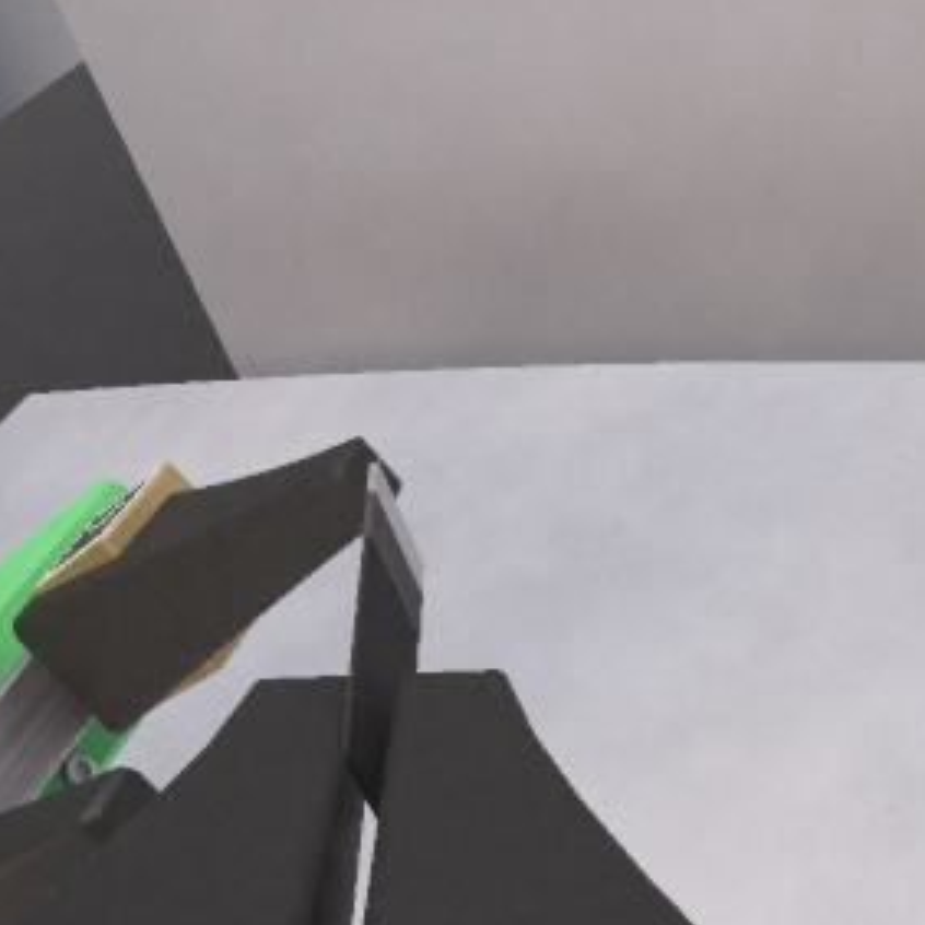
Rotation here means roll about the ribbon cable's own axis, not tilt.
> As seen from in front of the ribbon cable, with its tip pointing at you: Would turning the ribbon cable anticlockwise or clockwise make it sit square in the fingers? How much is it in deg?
16° anticlockwise
